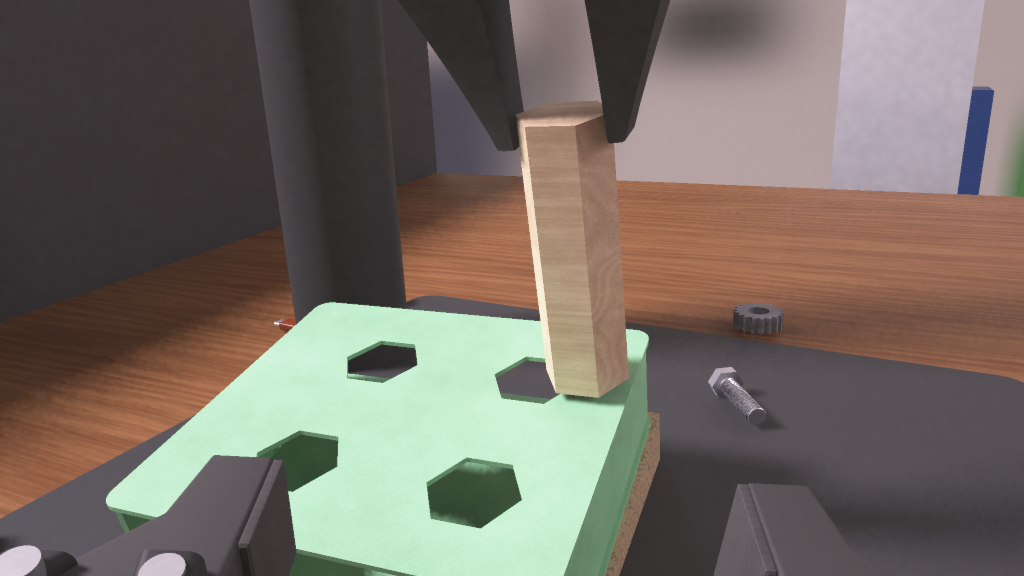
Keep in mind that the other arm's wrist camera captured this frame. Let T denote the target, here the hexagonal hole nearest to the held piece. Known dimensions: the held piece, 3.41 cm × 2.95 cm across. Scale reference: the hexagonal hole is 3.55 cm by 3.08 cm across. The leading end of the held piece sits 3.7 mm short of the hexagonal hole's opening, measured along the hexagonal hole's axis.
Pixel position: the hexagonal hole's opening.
[534, 379]
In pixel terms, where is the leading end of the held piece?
[587, 373]
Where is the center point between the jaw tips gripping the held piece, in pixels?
[566, 141]
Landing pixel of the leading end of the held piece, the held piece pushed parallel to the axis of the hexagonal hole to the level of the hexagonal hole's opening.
[587, 381]
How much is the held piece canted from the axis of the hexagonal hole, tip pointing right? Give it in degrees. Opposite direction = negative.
1
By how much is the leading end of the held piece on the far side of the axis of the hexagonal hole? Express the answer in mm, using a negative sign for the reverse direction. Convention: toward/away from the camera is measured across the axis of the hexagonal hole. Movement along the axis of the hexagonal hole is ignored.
-4.8
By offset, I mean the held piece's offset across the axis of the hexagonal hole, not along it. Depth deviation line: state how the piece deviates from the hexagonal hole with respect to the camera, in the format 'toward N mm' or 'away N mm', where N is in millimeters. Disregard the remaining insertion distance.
toward 4.8 mm
